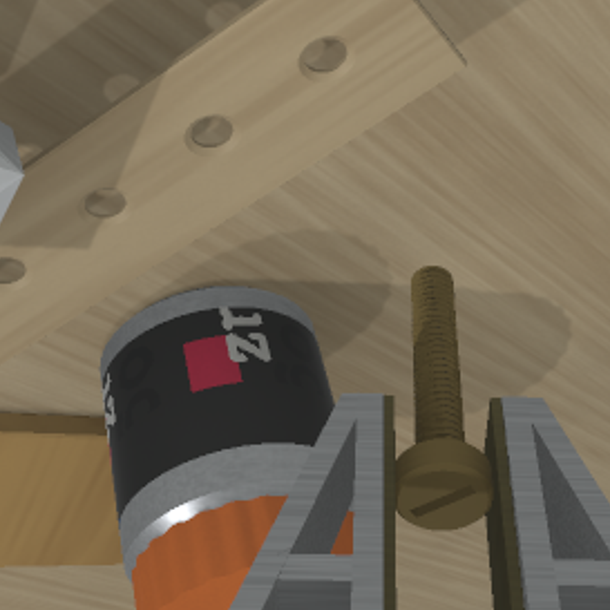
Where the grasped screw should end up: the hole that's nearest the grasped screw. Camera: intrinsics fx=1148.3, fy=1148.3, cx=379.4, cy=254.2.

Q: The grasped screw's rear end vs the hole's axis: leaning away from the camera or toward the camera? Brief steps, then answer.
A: If it were straight, the grasped screw would be seen about 54° from end-on
It's seen about 39° from end-on
Its rear end leans 54 - 39 = 15° toward the camera, so its tip points away from the camera
=> Toward
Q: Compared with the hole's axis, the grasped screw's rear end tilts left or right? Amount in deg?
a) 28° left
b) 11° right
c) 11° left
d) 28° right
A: c
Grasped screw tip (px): [432, 281]
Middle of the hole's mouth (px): [327, 59]
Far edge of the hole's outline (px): [332, 74]
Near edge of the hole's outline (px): [321, 43]
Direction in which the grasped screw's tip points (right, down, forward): [0.01, -0.61, 0.79]
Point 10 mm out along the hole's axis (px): [344, 107]
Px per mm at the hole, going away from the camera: 5.5
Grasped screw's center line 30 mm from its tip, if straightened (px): [516, 510]
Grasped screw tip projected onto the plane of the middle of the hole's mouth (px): [349, 55]
